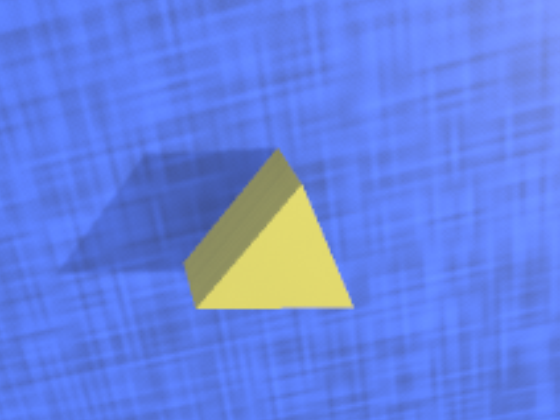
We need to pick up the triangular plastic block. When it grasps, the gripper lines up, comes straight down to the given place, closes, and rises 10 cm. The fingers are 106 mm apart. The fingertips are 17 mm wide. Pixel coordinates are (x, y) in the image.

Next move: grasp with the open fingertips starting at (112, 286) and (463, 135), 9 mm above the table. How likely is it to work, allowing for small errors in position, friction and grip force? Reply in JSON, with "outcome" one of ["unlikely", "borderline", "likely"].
{"outcome": "likely"}
